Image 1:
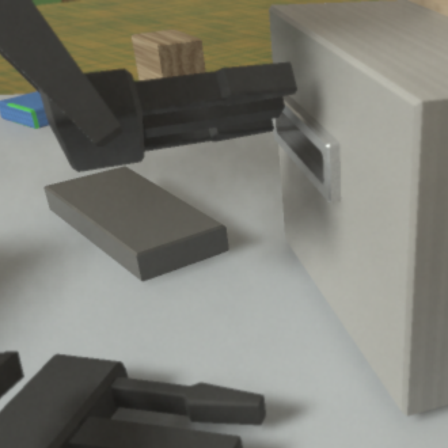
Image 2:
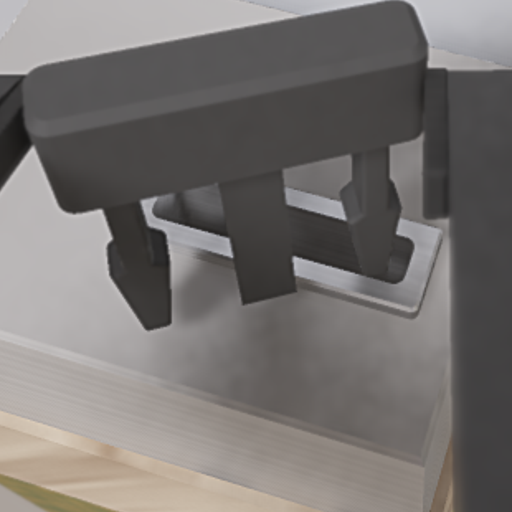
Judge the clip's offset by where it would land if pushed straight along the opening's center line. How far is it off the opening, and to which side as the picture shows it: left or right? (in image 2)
3.3 mm to the left
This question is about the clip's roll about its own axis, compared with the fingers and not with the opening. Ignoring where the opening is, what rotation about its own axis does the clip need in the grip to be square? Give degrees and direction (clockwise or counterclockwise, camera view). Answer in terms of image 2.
16° clockwise
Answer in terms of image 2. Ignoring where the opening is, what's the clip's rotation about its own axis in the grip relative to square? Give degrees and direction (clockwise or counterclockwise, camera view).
16° counterclockwise
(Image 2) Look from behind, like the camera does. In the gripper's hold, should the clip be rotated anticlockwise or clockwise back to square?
It should be rotated clockwise by 16 degrees.
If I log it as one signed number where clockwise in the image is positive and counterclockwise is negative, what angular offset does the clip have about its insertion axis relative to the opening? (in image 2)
-33°
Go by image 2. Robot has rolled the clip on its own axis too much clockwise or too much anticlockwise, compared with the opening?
anticlockwise
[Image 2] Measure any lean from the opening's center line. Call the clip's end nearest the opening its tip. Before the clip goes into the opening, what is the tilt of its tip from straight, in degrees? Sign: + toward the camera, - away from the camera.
+2°
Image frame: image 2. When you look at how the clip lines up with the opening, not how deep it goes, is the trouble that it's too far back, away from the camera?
No
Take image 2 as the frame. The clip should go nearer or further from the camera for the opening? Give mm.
Further, 8.1 mm.
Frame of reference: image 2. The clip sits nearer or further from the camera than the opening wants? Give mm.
Nearer, 8.1 mm.
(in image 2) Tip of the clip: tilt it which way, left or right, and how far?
2° to the right
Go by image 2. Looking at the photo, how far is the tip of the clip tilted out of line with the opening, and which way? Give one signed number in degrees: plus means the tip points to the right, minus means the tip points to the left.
-2°
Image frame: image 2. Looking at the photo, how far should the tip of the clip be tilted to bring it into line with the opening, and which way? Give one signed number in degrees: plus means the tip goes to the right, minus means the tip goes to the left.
2°
